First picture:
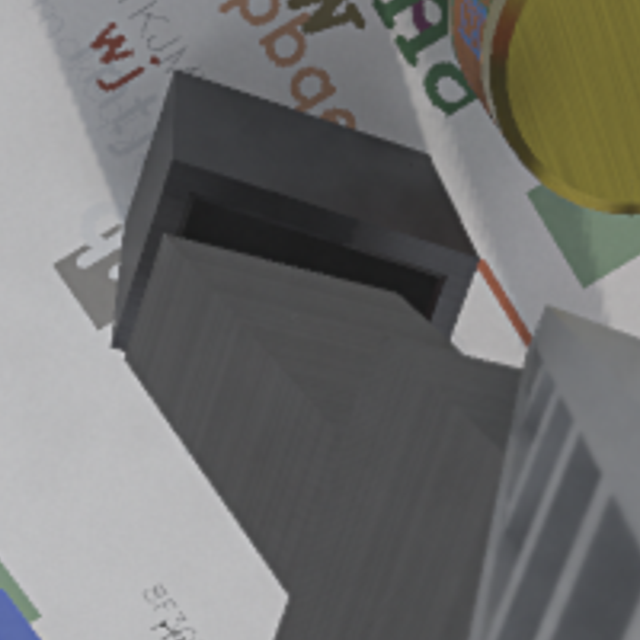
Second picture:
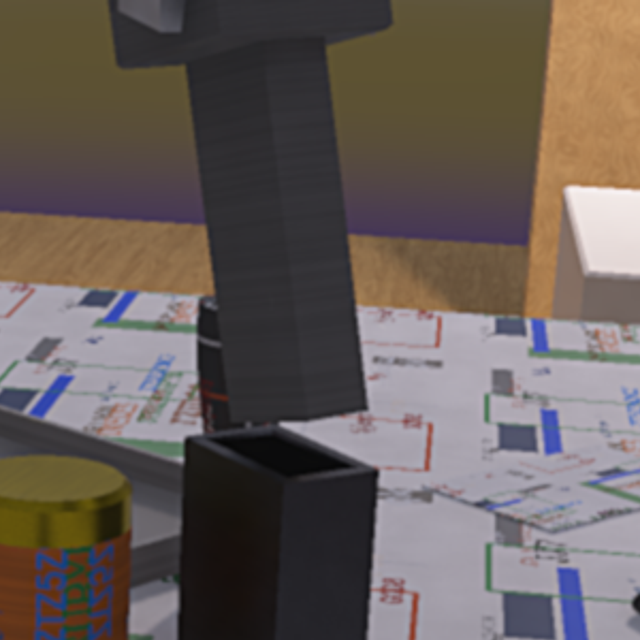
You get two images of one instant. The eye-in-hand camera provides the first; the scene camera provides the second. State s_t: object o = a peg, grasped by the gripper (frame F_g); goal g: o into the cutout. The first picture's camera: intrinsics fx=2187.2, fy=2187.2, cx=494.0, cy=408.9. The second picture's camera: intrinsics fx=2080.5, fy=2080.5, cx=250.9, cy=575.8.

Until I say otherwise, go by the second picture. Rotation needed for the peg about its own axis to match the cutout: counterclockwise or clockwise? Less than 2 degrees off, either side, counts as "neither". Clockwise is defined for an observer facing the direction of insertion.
neither
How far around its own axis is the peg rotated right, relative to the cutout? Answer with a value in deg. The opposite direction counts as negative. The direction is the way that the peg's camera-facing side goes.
0
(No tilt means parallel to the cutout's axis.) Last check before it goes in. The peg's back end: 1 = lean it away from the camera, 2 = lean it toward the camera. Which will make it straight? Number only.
2
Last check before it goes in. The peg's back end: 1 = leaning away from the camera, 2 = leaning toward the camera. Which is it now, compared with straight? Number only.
1
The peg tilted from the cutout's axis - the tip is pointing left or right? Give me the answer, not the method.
right
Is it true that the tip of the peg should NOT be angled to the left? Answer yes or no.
no
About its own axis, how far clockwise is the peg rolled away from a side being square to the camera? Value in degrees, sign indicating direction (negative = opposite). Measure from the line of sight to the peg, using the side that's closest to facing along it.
-34
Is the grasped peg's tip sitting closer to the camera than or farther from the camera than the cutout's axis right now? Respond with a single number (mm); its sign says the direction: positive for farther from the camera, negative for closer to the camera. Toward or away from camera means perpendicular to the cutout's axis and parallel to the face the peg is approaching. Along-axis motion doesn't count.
-2.5
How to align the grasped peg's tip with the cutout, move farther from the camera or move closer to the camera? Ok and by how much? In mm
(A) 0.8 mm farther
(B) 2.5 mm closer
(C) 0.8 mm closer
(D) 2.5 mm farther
D
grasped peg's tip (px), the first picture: (263, 325)
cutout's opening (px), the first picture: (296, 303)
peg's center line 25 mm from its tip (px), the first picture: (327, 397)
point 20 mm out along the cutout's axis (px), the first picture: (304, 351)
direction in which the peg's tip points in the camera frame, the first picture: [-0.37, -0.35, 0.86]
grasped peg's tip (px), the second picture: (298, 416)
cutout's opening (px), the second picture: (280, 452)
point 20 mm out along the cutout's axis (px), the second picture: (284, 364)
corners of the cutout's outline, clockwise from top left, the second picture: (208, 438), (272, 430), (353, 466), (288, 476)
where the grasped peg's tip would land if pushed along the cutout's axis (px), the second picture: (296, 456)
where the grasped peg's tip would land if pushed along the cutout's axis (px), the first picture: (260, 304)
